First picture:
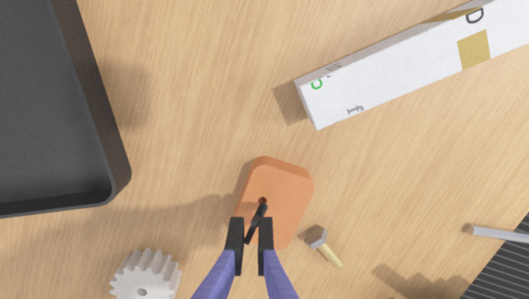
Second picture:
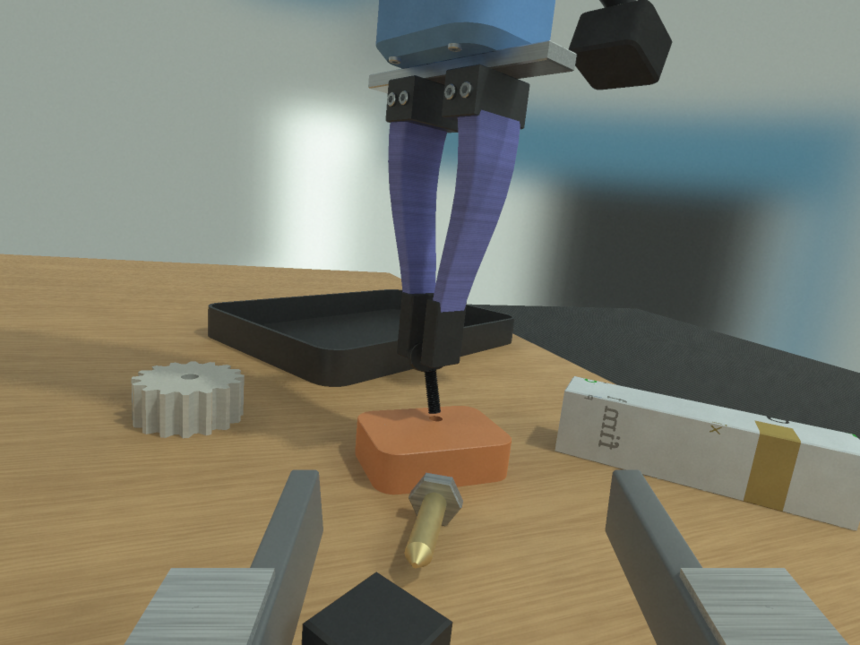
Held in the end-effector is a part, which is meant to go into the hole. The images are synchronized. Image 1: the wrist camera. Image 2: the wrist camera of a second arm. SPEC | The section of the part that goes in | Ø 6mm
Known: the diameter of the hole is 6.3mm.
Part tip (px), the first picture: (263, 206)
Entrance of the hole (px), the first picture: (262, 200)
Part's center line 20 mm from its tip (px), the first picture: (254, 224)
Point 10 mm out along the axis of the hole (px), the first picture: (262, 208)
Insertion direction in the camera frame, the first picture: [0.00, -0.34, 0.94]
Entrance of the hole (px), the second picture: (435, 418)
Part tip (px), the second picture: (434, 412)
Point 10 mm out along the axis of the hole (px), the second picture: (438, 397)
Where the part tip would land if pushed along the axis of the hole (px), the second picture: (433, 420)
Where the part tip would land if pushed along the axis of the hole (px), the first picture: (263, 203)

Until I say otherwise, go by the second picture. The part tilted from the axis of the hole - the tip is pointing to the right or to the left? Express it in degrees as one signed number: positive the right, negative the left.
12

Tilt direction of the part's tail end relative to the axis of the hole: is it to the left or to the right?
Left

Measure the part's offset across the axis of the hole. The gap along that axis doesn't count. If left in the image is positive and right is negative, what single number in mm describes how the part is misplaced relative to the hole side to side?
+1 mm

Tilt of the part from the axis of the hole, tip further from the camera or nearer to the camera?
Nearer

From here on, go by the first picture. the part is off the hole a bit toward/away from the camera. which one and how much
away, 2 mm

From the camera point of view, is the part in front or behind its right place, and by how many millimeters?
Behind, 2 mm
